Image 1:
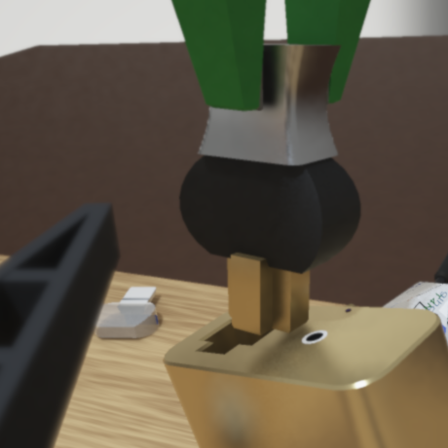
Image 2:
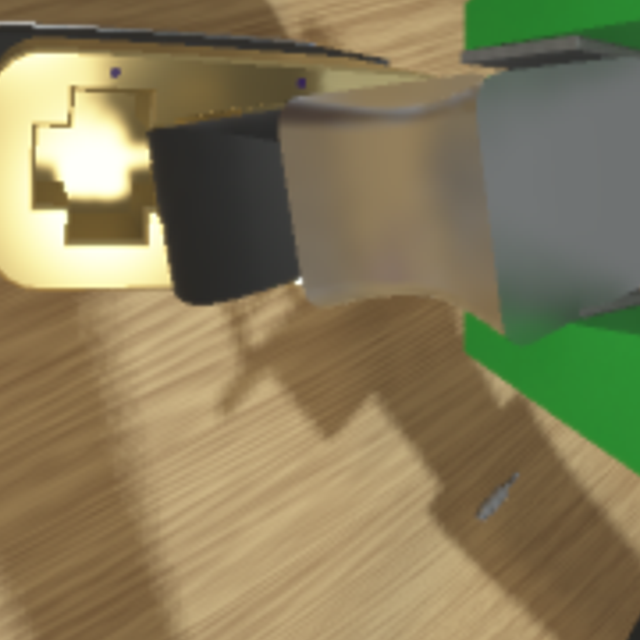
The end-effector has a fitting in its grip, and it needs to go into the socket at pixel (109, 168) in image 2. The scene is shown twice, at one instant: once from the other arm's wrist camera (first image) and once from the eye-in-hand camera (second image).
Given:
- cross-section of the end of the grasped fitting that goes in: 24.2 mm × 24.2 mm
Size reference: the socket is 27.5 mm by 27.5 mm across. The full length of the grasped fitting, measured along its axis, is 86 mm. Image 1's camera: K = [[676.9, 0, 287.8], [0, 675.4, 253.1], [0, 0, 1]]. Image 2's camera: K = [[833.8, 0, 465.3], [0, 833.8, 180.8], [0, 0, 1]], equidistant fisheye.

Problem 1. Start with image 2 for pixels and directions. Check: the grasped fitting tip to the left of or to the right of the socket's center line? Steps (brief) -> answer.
Tip at (209, 180), socket at (109, 168)
Gap along the axis ≈ 5.7 mm
Pushed straight in, it lands at (203, 173)
Its miss has a component of 92.8 px to the right
Scale that way ≈ 5.25 px/mm
Offset = 92.8 / 5.25 = 17.7 mm
=> Right
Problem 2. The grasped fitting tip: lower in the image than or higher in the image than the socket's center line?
Lower
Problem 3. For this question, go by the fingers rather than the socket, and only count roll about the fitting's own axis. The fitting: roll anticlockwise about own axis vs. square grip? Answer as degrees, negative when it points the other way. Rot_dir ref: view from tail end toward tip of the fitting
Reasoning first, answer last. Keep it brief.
Across its tip, its midline runs from (200, 117) to (219, 241)
Square in the fingers, that would run from (210, 116) to (210, 243)
So it's rolled about 10° anticlockwise
=> 10
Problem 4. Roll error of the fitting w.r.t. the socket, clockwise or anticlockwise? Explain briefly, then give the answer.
Across its tip, its midline runs from (200, 117) to (219, 241)
Matched to the socket, that would run from (209, 116) to (210, 243)
So it's rolled about 10° anticlockwise
=> Anticlockwise
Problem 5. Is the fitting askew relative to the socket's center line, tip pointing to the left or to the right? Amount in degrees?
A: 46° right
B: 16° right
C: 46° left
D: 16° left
D
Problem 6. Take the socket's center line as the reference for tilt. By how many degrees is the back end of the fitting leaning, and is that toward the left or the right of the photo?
16°, toward the right.
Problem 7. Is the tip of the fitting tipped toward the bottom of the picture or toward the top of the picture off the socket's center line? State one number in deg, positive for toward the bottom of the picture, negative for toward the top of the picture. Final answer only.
9
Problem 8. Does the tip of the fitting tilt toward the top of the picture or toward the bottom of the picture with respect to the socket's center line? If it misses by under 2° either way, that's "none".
Down
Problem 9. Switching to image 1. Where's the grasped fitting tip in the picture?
(268, 319)
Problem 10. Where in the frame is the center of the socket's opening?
(240, 331)
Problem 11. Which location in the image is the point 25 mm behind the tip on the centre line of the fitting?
(268, 246)
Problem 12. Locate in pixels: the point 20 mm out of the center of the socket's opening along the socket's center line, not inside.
(220, 279)
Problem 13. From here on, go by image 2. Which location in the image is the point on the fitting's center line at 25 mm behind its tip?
(283, 180)
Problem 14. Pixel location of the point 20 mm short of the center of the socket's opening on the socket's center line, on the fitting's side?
(122, 193)
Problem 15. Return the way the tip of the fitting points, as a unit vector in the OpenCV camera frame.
[-0.71, 0.00, 0.70]
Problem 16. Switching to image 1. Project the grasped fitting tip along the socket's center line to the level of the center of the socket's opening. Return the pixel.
(273, 335)
